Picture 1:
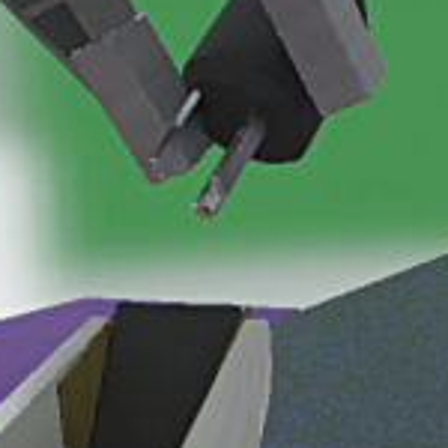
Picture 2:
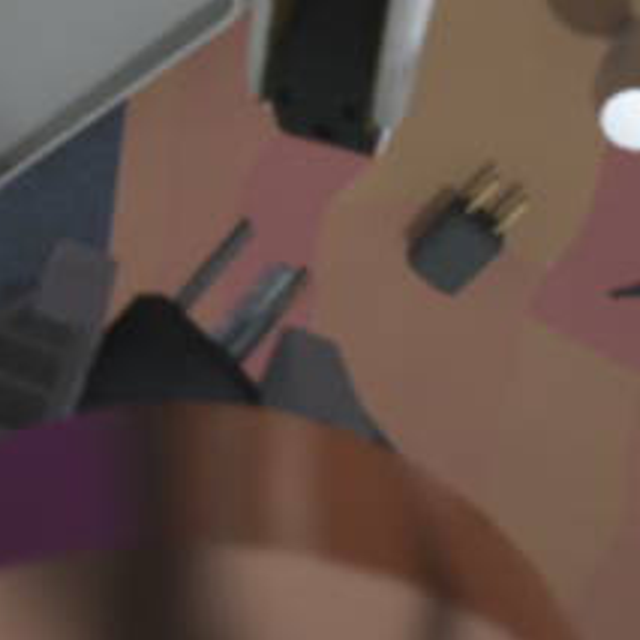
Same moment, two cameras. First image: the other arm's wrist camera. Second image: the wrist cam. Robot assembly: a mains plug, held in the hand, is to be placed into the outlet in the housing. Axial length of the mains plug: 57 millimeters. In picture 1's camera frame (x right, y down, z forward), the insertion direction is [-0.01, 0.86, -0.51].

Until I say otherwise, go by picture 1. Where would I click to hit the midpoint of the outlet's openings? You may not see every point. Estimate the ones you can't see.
[190, 332]
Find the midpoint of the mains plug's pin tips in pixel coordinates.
[194, 195]
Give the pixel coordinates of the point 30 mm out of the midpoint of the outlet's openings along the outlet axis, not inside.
[210, 187]
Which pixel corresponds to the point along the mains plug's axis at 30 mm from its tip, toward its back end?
[264, 82]
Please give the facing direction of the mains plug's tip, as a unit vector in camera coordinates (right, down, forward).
[-0.37, 0.80, -0.48]
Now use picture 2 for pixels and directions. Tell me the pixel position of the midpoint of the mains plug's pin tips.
[282, 257]
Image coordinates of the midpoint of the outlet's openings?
[319, 118]
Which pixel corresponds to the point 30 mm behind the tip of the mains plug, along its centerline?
[163, 395]
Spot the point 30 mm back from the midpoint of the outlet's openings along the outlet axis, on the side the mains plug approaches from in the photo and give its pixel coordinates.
[263, 264]
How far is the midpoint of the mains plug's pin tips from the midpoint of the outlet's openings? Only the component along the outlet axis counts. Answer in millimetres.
27.8 mm
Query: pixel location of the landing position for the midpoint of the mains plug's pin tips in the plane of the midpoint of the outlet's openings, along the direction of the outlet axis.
[333, 121]
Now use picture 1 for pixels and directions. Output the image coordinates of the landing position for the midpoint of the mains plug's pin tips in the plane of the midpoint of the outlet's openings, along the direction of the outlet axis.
[173, 331]
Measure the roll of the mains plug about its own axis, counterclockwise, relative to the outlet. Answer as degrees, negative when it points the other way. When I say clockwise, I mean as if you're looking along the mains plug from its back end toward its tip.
-4
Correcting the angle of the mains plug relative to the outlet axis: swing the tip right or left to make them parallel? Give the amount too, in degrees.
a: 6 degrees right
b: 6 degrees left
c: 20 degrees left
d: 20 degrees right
d
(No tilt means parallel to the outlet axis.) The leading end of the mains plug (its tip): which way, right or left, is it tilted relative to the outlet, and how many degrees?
Left, 20°
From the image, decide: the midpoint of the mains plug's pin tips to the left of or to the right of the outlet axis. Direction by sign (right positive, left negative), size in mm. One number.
-2.7
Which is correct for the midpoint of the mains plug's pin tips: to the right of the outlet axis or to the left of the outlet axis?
left
